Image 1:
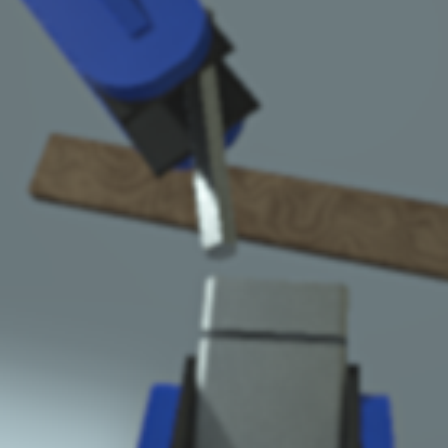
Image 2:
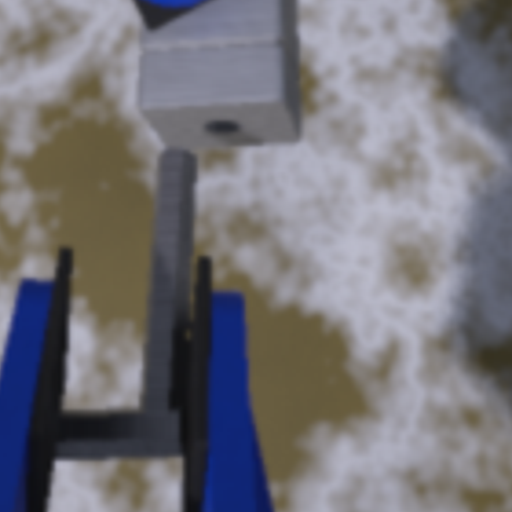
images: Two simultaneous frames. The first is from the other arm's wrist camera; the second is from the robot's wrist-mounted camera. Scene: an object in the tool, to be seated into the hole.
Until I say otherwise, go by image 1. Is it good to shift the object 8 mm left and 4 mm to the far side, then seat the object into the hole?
No. That move goes the wrong way. Tilt the object's tail end 11.3 deg right, pivoting on its leading end. Twist it 2.5 deg clockwise, as seen from its tail end. Move the object 8 mm right and 4 mm to the far side. Then slide it straight in.
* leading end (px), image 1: (220, 253)
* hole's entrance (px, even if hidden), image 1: (276, 310)
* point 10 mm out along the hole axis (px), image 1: (280, 239)
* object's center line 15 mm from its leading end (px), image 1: (208, 154)
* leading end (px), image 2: (177, 155)
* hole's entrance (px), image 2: (222, 127)
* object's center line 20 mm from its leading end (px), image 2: (166, 327)
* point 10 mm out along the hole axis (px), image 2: (222, 208)
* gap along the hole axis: 6 mm
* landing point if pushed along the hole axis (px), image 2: (178, 109)
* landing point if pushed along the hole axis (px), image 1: (216, 293)
